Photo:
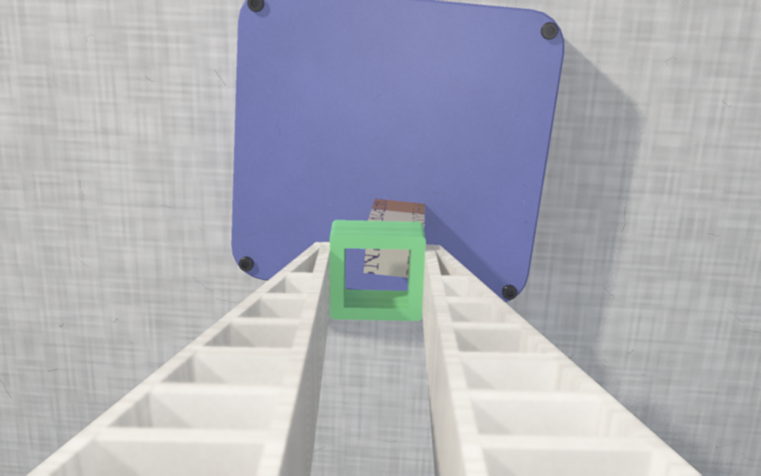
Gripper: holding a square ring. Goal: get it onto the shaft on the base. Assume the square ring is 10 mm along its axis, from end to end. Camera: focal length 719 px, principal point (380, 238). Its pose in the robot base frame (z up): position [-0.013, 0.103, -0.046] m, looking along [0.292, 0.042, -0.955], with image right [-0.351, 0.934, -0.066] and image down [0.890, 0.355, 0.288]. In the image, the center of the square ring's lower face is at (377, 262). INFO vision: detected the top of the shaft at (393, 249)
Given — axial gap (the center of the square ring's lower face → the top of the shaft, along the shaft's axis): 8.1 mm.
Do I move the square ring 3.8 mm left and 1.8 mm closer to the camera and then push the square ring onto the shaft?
No. That move goes the wrong way. Tilt the square ring's rear end 5 degrees left and 5 degrees closer to the camera, pivoting on its leading end. Turn it 4 degrees clockwise, as seen from its rear end. Shift the square ring 3.8 mm right and 1.8 mm closer to the camera. Then slide it straight on.
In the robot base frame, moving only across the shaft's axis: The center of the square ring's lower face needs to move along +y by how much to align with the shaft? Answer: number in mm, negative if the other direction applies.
3.4
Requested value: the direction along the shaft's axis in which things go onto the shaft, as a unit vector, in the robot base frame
[0.00, 0.00, -1.00]
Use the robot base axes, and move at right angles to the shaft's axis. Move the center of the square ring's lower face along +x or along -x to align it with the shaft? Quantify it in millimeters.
-x, 2.4 mm
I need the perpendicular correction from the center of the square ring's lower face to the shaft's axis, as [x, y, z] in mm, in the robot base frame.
[-2.4, 3.4, 0.0]
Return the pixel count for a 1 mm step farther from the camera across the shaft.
3.4
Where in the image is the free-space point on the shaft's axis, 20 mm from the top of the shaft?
(389, 273)
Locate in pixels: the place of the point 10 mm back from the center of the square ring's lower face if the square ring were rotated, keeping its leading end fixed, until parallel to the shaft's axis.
(374, 274)
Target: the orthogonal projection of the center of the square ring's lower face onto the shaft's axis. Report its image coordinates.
(392, 258)
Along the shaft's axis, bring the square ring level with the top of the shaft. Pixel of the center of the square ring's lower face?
(379, 252)
